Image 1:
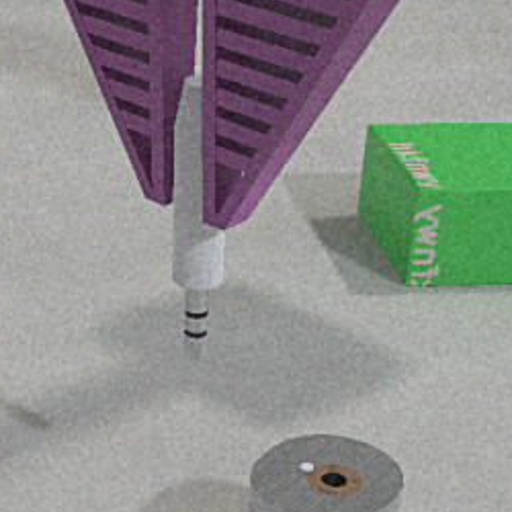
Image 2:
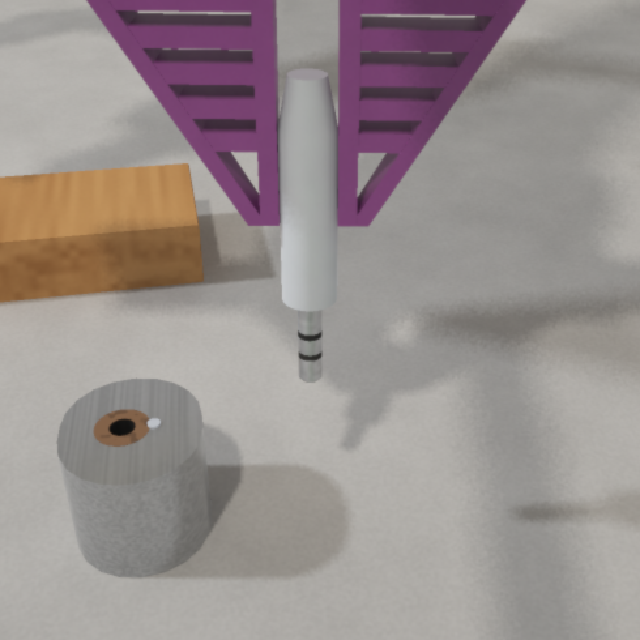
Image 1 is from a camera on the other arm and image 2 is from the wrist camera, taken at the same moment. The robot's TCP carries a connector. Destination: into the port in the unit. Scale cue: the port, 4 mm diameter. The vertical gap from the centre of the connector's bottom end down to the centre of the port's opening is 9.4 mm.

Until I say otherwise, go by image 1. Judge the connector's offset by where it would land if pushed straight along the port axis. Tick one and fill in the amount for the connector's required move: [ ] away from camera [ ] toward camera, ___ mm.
Toward camera, 17.6 mm

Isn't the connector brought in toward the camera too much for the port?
No

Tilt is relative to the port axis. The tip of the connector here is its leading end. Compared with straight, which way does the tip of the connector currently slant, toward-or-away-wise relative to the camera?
Away from the camera

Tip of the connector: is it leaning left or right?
Right.
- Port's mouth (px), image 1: (334, 480)
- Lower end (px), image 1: (195, 355)
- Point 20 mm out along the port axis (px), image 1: (348, 364)
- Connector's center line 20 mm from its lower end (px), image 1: (198, 242)
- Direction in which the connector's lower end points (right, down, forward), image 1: [0.00, 0.85, 0.52]
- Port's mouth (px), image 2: (122, 427)
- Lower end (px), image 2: (310, 378)
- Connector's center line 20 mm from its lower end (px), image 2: (309, 259)
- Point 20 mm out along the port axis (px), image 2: (104, 320)
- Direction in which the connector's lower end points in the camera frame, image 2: [-0.02, 0.86, 0.51]
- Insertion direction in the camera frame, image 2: [-0.02, 0.83, 0.55]
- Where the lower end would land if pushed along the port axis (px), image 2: (311, 425)
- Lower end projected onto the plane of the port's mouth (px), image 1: (192, 406)

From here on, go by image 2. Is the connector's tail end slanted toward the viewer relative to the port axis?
No
